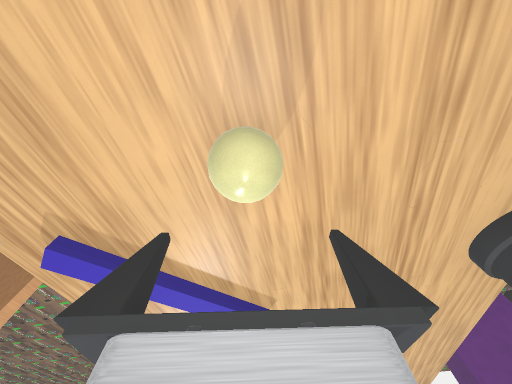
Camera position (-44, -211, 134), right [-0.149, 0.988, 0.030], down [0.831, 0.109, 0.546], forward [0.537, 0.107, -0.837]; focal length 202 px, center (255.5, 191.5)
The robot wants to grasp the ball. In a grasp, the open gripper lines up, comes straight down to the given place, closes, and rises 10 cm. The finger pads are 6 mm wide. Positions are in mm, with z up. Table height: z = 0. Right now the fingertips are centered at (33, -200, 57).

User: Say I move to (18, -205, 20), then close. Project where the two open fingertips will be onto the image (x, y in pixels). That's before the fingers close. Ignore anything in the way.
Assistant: (179, 176) and (311, 174)

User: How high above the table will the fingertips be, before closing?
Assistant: 20 mm

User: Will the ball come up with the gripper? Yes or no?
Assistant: Yes

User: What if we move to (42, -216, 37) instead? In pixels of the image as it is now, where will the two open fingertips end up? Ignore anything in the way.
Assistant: (156, 220) and (291, 218)

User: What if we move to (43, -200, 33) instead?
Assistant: (182, 220) and (312, 218)

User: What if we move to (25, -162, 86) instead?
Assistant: (241, 281) and (444, 276)
